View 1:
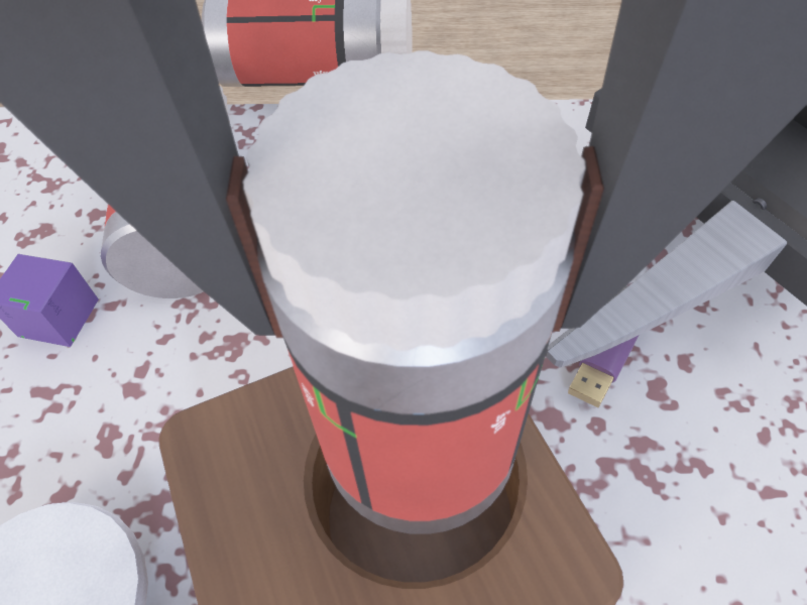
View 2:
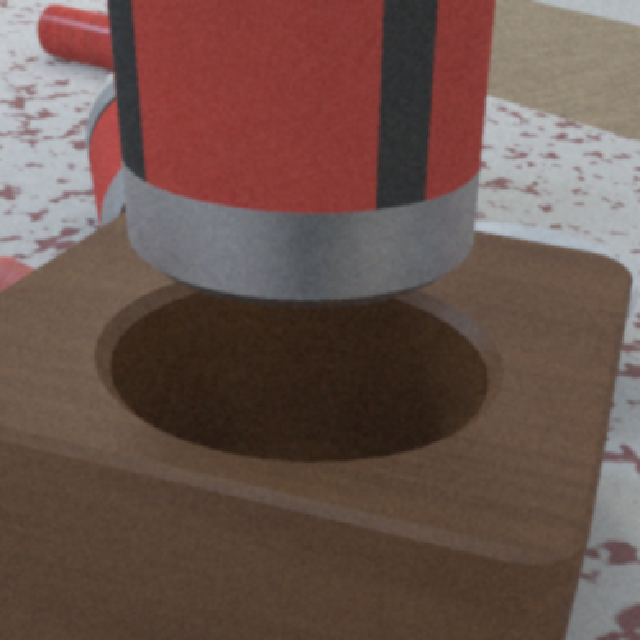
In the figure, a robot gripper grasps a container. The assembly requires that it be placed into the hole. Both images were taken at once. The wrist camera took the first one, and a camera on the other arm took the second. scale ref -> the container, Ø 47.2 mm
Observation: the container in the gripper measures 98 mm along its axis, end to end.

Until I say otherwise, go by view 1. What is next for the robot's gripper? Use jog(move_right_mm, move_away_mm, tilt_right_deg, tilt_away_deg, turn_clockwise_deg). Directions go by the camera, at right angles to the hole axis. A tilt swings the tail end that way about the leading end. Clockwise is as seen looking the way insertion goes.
jog(-2.2, -0.7, -1, 2, 0)
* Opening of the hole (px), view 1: (414, 471)
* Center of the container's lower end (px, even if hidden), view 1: (420, 440)
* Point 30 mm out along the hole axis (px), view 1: (409, 423)
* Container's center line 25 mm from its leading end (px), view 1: (419, 397)
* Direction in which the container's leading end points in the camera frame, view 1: [0.03, 0.55, 0.84]
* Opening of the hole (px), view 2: (304, 348)
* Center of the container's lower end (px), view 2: (304, 240)
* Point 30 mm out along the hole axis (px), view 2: (314, 154)
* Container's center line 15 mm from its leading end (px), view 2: (304, 134)
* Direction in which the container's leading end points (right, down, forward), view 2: [-0.06, 0.86, 0.50]
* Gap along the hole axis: 18.2 mm
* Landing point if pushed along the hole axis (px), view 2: (298, 355)
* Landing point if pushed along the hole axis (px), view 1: (422, 467)
